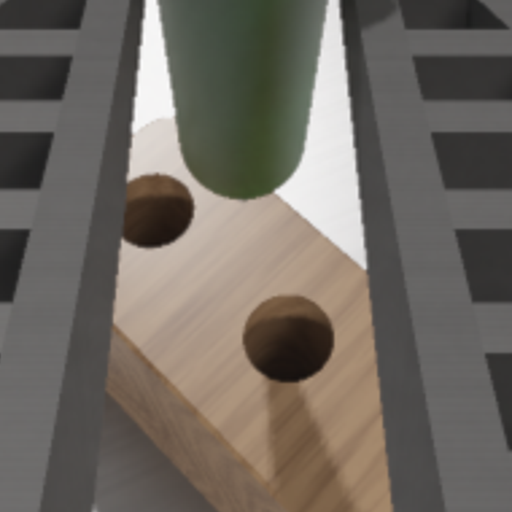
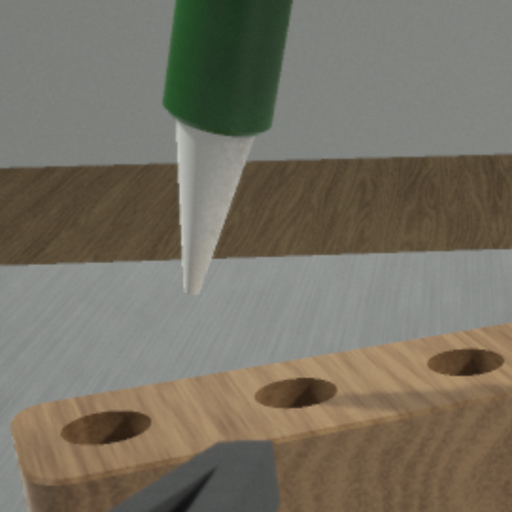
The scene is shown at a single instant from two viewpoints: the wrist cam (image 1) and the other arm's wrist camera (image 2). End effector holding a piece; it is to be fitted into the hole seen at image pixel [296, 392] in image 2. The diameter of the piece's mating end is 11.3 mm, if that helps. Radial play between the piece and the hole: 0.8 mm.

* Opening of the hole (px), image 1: (288, 337)
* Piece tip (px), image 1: (242, 195)
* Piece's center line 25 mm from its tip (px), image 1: (242, 143)
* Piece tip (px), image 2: (191, 291)
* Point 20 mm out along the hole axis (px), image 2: (282, 271)
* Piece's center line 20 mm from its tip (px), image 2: (210, 166)
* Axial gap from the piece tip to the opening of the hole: 18 mm
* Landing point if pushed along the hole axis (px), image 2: (206, 397)
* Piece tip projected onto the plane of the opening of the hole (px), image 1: (247, 256)
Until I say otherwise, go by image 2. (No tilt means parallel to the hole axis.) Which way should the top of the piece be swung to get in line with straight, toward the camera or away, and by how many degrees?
Away from the camera, 7°
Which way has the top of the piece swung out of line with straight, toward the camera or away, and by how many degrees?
Toward the camera, 7°
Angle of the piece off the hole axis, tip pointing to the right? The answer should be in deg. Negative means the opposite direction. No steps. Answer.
-15
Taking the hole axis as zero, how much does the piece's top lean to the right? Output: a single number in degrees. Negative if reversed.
15
